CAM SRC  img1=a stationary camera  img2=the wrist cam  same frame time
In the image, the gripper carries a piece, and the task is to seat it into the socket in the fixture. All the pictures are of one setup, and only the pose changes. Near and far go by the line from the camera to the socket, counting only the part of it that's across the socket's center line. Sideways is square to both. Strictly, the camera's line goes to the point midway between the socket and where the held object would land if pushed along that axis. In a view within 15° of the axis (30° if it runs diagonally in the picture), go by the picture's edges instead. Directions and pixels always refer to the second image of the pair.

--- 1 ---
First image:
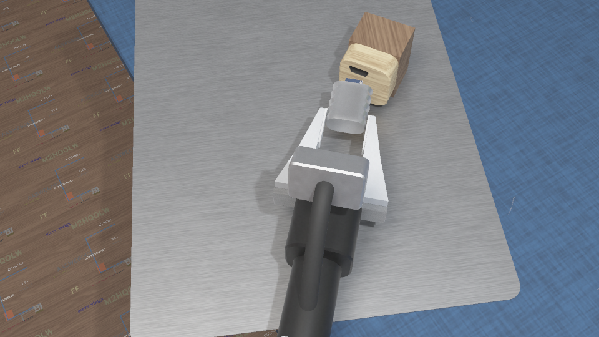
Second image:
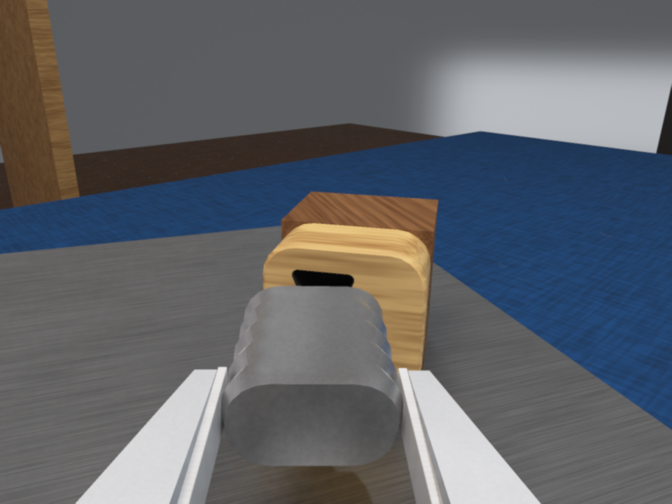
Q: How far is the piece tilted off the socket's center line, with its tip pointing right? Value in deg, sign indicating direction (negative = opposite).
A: -13

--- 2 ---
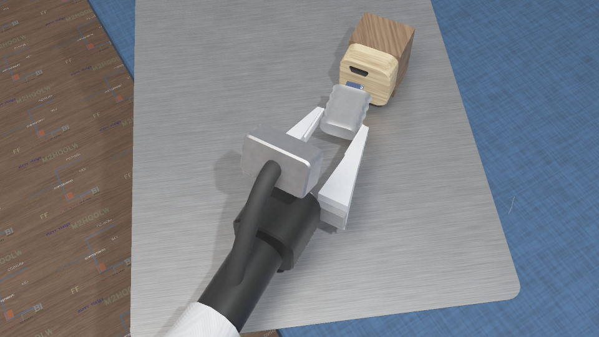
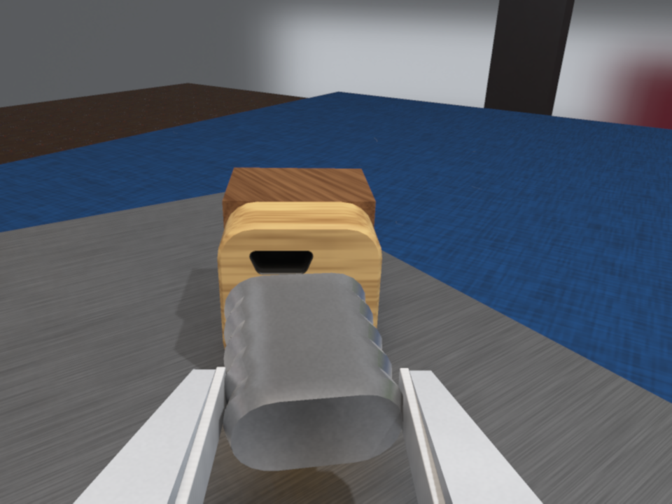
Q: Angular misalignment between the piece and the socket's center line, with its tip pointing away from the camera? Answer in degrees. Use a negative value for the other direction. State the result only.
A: -6
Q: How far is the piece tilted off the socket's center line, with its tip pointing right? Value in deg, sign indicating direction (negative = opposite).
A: -6

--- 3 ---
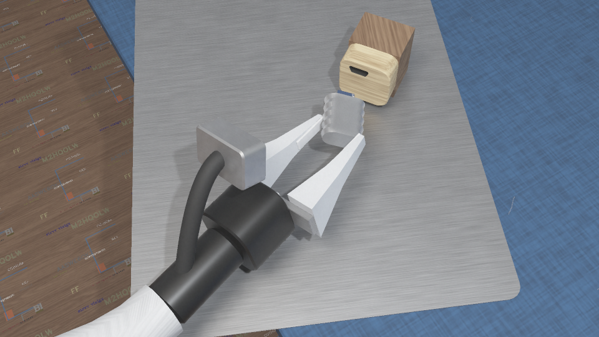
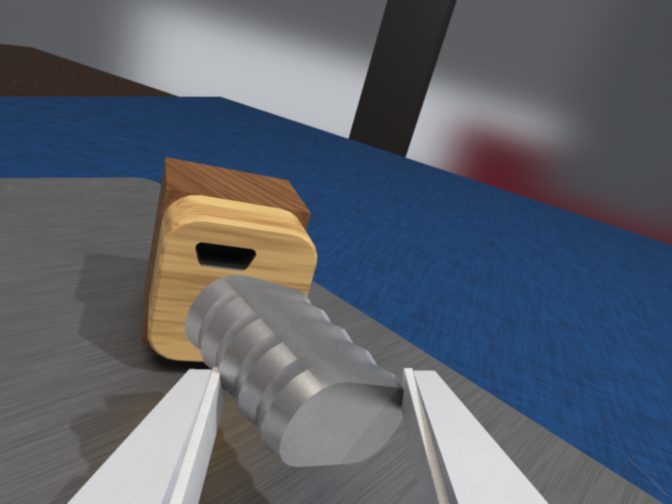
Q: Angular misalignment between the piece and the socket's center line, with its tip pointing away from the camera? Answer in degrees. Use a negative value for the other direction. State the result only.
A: -8
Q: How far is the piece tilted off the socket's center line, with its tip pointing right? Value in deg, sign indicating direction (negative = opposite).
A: -18

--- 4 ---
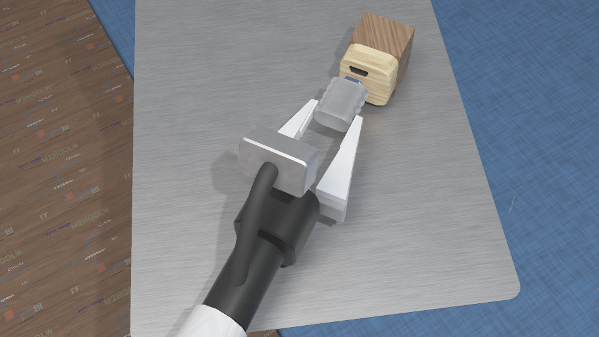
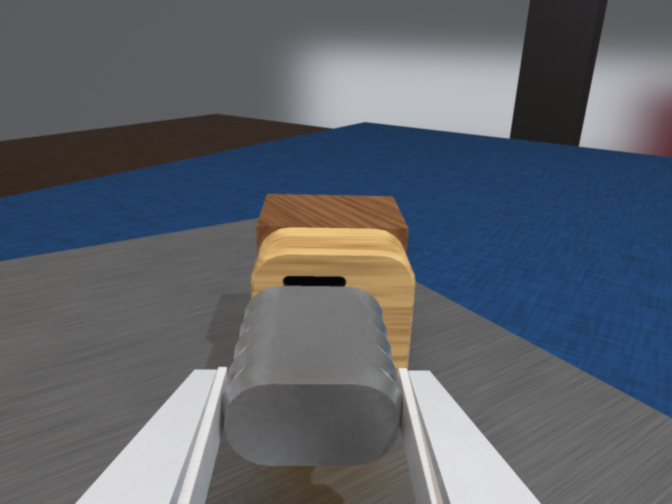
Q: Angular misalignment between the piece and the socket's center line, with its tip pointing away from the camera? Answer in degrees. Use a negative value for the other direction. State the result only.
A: 0
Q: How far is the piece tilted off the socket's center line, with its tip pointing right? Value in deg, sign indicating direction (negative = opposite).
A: 0

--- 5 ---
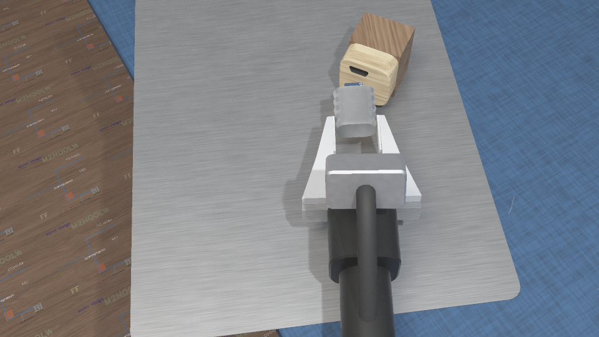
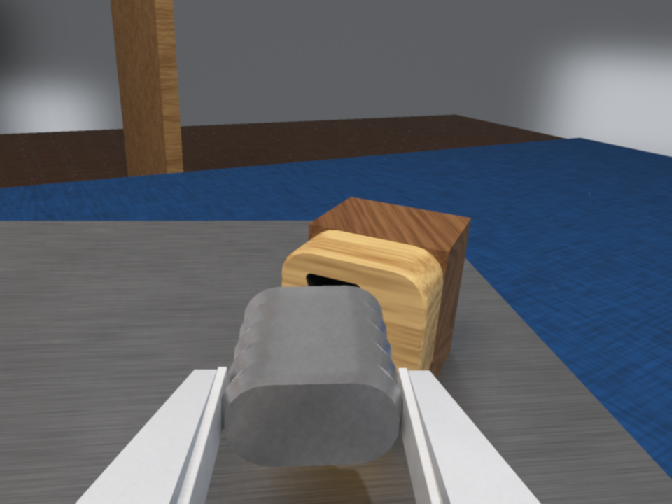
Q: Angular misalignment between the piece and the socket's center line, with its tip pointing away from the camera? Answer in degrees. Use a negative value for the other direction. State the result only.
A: 17
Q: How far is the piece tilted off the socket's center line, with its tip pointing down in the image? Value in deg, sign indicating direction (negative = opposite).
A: -19

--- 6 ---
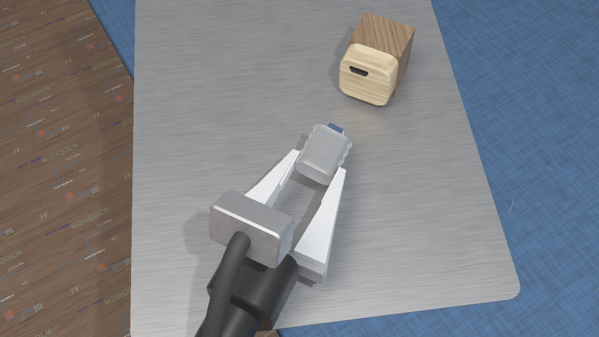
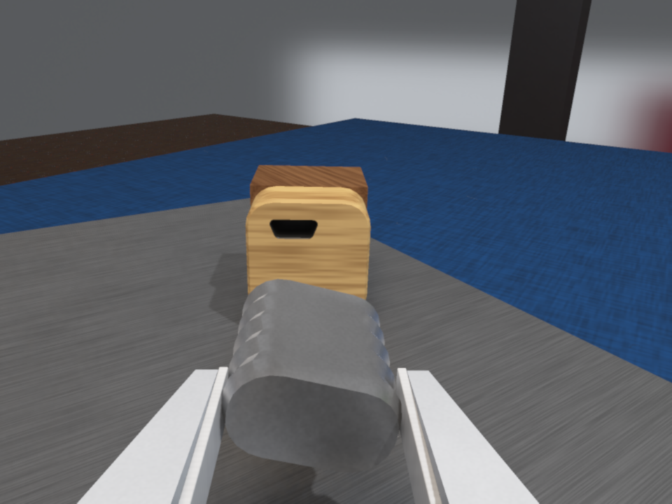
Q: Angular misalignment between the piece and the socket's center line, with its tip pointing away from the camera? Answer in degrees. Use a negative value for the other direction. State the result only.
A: 0
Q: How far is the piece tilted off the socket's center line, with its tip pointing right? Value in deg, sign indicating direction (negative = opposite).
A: -1
